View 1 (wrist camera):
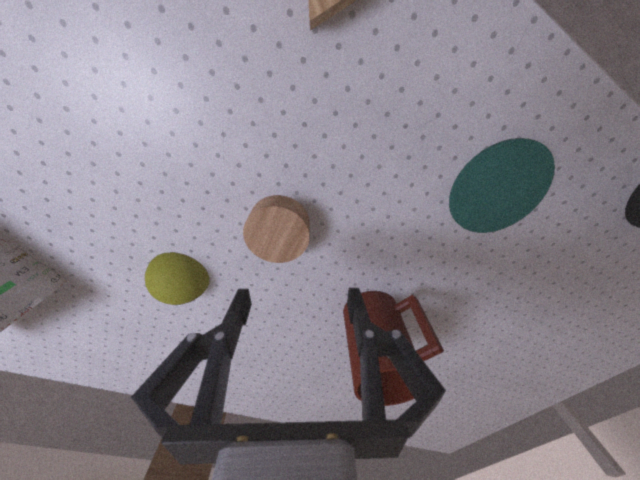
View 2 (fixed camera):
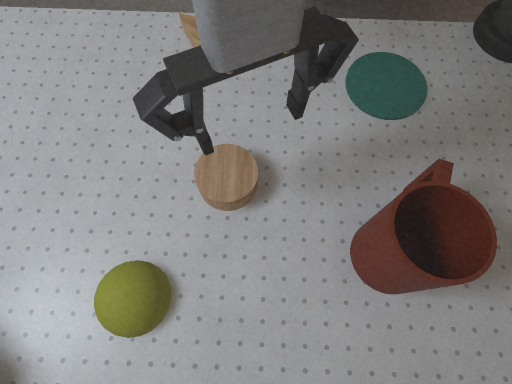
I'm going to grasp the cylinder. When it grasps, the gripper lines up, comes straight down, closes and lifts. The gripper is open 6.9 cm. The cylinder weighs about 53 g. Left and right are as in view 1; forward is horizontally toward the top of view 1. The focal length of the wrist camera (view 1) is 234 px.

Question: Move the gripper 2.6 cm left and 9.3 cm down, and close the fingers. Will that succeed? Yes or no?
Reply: Yes

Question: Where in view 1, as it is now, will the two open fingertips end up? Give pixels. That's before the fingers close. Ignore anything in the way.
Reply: (245, 231) and (311, 230)

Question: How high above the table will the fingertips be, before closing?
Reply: 0.8 cm

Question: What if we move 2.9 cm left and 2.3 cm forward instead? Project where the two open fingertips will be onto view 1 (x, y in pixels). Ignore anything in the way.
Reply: (200, 271) and (306, 271)

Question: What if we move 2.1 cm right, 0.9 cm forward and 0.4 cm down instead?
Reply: (279, 283) and (377, 282)
